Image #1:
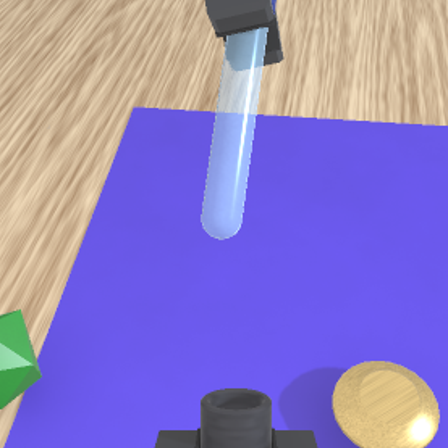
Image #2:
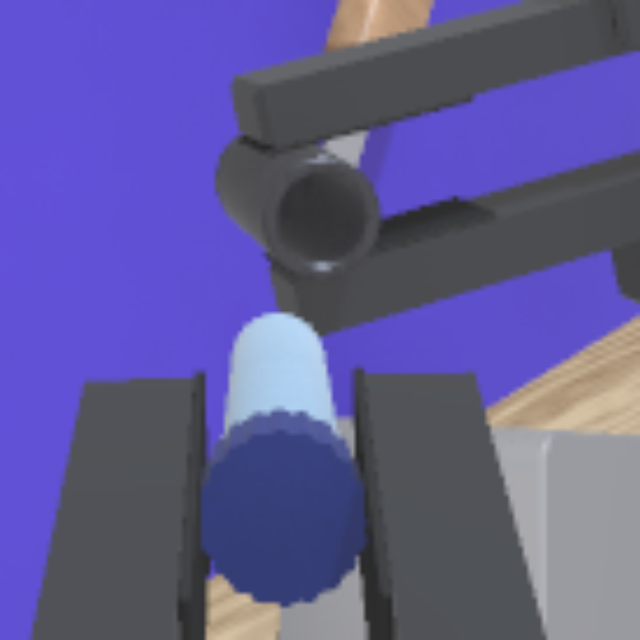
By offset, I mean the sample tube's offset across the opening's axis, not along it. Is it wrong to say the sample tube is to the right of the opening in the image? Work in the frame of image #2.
Yes
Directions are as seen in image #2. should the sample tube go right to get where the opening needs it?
yes
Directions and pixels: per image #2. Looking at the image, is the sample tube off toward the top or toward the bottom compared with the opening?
It's off toward the bottom of the image.
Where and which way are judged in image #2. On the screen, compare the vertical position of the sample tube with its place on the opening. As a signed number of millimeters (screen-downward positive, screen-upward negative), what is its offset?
+6 mm
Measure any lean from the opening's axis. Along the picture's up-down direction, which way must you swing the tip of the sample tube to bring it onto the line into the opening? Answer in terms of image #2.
Upward
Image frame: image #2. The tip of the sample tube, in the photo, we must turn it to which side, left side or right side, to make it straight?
left
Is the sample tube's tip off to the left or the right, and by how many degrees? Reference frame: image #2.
The right, 13°
